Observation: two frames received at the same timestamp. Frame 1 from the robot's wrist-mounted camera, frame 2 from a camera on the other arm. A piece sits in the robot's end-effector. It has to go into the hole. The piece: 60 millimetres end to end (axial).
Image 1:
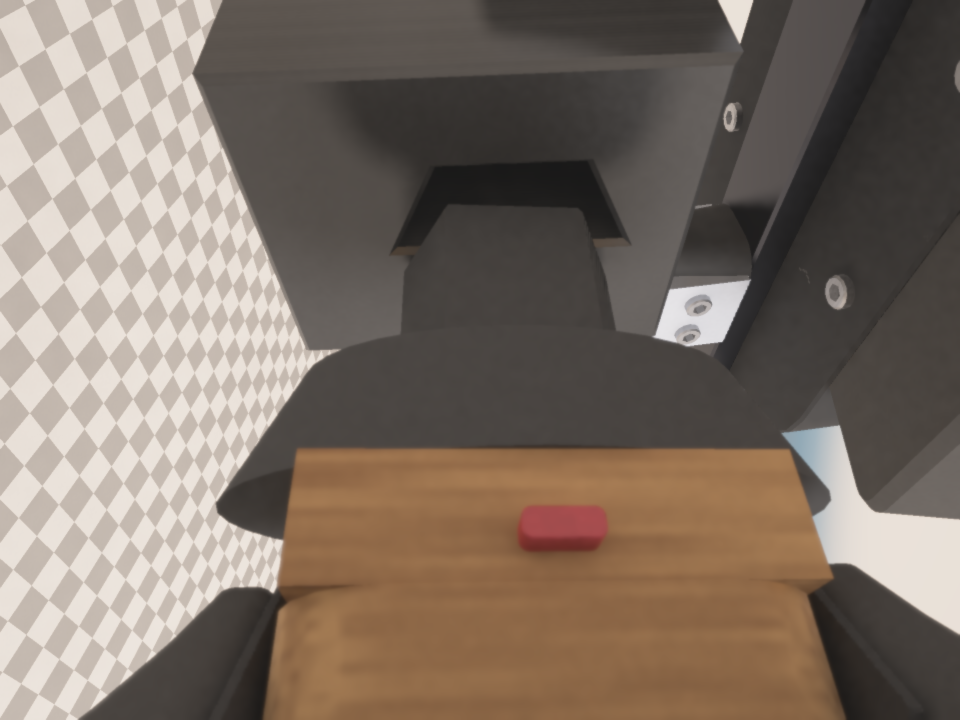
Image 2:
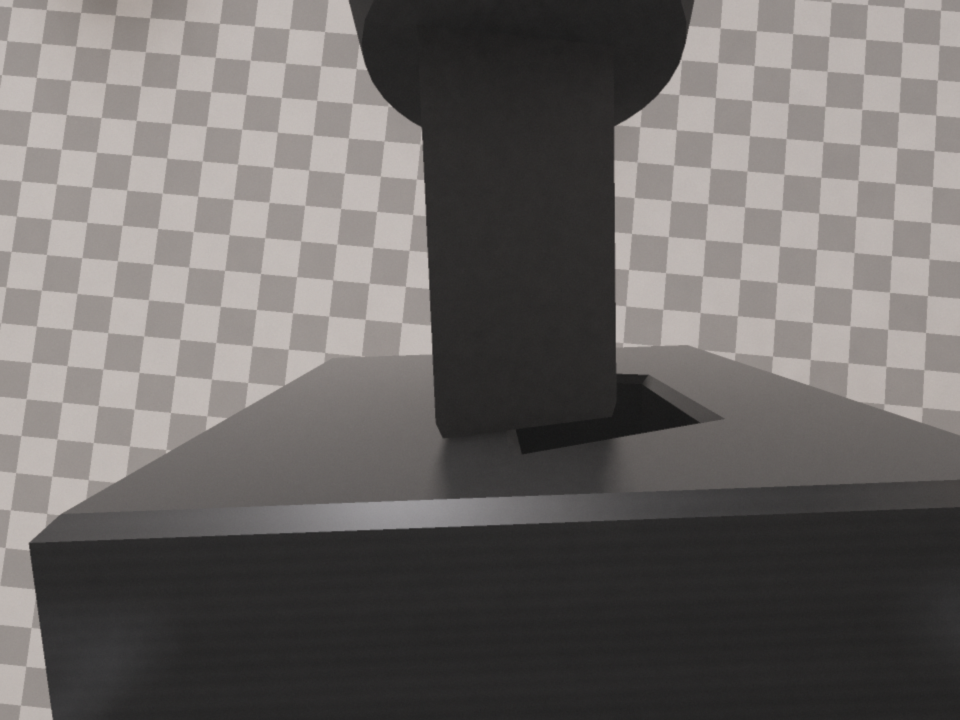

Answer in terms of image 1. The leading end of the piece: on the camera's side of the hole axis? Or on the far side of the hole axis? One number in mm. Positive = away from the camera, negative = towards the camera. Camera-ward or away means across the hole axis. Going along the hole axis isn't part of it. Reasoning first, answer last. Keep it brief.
Image 1: tip at (509, 237), hole at (511, 209)
Image 2: tip at (532, 395), hole at (590, 396)
Let g be the gap along the axis, d the offset away from image 1's camera, and s the offset to the right in image 1
s ≈ -0.5 mm
In image 1 it looks 3.3 mm out along the axis: 0.66 g + 0.75 d = 3.3
In image 2 it looks 0.0 mm out along the axis: 0.98 g - 0.04 d - 0.18 s = 0.0
Solving: g = 0.1 mm, d = 4.3 mm
Final answer: 4.3
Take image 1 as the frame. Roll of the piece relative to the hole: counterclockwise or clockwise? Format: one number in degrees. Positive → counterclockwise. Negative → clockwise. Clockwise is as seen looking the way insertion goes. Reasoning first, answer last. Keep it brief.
Across its tip, its midline runs from (411, 235) to (605, 240)
Matched to the hole, that would run from (411, 241) to (607, 233)
So it's rolled about 5° clockwise
Final answer: -5
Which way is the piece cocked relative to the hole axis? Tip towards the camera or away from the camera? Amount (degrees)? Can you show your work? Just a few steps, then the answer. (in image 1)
If it were straight, the piece would be seen about 44° from end-on
It's seen about 44° from end-on
Its tail end leans 44 - 44 = 0°
Final answer: 0°
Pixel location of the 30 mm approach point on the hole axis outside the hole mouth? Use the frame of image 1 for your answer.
(530, 438)
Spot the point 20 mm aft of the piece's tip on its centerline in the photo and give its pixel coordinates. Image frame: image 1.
(520, 374)
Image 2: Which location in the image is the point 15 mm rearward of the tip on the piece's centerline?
(526, 185)
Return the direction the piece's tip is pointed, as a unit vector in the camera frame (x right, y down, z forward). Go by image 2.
[0.04, 0.99, 0.13]
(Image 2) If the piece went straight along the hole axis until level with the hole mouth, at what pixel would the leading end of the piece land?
(532, 397)
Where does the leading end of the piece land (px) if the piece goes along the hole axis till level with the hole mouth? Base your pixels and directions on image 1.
(509, 236)
